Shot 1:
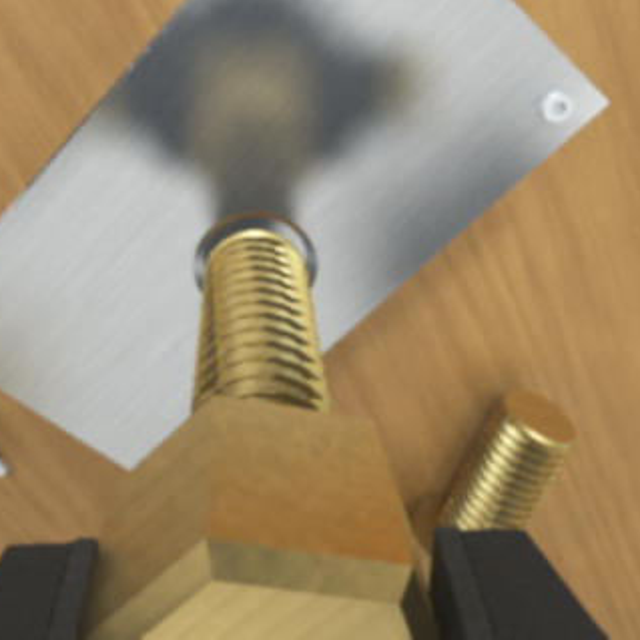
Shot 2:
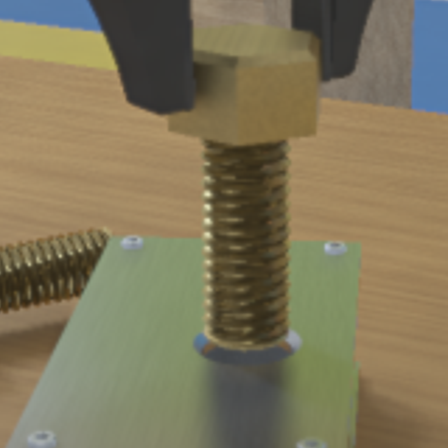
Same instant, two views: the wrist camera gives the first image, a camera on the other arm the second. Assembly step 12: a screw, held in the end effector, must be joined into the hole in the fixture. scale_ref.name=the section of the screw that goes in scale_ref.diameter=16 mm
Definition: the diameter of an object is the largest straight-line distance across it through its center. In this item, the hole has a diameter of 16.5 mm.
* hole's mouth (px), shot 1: [255, 267]
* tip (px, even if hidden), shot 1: [255, 272]
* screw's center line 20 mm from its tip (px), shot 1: [258, 362]
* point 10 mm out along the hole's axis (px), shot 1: [256, 306]
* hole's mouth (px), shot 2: [247, 342]
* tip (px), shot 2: [246, 334]
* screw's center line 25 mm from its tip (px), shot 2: [246, 203]
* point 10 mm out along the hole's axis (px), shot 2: [246, 291]
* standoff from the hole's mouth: 2 mm
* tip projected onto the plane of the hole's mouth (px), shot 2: [247, 342]
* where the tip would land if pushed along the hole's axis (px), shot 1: [255, 267]
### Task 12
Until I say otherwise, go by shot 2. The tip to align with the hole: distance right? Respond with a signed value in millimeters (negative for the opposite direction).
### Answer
0
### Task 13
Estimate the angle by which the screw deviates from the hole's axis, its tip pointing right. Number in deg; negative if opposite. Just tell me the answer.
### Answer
0
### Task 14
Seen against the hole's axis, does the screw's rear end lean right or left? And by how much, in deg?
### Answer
0°
